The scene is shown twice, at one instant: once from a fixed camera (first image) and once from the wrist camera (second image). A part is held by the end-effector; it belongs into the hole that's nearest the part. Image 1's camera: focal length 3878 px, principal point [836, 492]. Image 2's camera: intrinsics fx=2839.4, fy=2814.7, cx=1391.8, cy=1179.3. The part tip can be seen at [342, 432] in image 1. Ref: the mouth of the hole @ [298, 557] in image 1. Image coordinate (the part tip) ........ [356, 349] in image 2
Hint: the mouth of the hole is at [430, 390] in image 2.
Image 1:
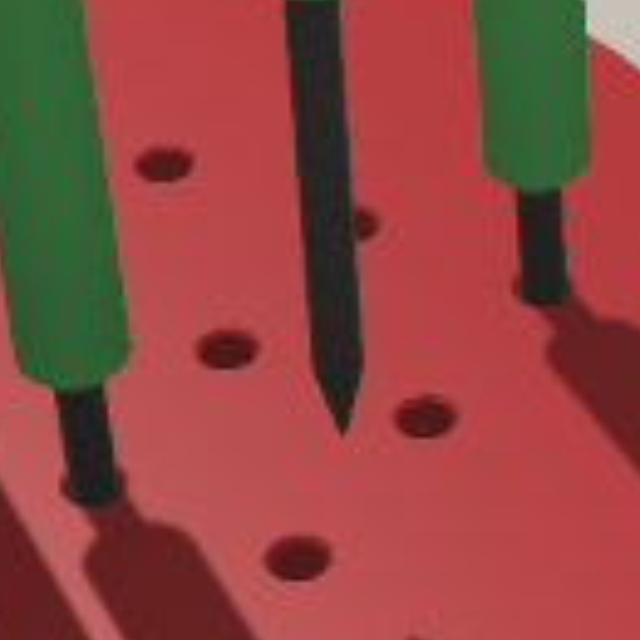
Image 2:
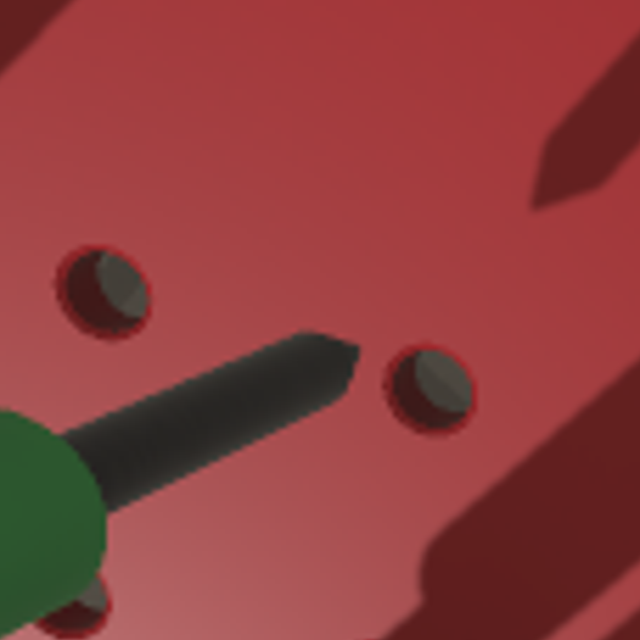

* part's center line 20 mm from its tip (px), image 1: [324, 176]
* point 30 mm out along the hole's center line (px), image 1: [259, 214]
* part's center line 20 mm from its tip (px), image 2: [181, 429]
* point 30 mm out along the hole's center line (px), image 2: [265, 507]
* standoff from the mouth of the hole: 11.9 mm
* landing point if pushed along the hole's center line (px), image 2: [416, 313]
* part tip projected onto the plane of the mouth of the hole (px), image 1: [355, 562]
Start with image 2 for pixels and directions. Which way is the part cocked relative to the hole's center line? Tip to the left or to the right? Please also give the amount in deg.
right, 6°
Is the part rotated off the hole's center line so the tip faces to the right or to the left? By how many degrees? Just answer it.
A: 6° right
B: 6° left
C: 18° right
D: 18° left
A
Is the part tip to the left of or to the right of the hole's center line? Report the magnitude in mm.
left, 0.2 mm
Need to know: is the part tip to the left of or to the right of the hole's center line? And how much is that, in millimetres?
left, 0.2 mm
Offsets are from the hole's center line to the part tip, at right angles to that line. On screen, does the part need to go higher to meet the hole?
No
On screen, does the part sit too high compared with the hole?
Yes
